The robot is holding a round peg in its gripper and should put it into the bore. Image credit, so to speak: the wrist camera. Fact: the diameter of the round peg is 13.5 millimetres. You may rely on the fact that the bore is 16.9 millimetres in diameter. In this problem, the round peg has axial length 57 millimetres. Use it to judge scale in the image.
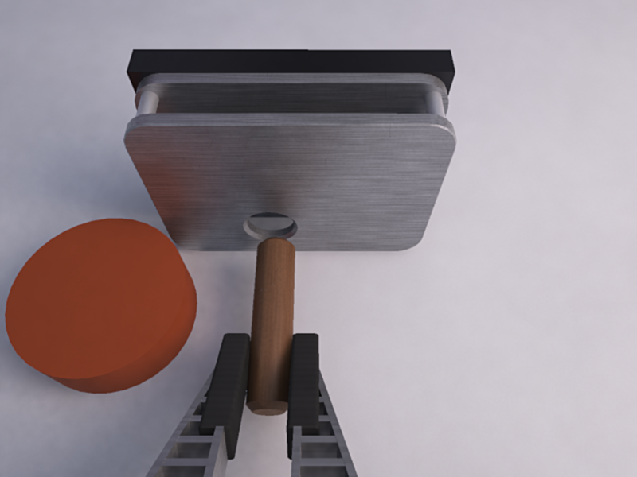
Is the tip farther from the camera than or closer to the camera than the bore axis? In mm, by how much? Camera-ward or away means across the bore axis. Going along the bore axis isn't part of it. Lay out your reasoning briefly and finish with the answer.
Tip at [276, 243], bore at [270, 227]
Gap along the axis ≈ 6.2 mm
Pushed straight in, it lands at [277, 229]
Its miss has a component of 1.2 px farther from the camera
Scale that way ≈ 1.47 px/mm
Offset = 1.2 / 1.47 = 0.8 mm
So: 0.8 mm farther
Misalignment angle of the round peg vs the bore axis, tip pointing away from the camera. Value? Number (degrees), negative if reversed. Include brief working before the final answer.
If it were straight, the round peg would be seen about 60° from end-on
It's seen about 60° from end-on
Its tail end leans 60 - 60 = 0°
So: 0
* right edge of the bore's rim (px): [294, 228]
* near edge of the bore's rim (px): [271, 214]
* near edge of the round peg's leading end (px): [277, 237]
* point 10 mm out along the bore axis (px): [269, 251]
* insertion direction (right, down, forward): [0.00, -0.86, 0.52]
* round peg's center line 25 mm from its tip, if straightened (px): [273, 309]
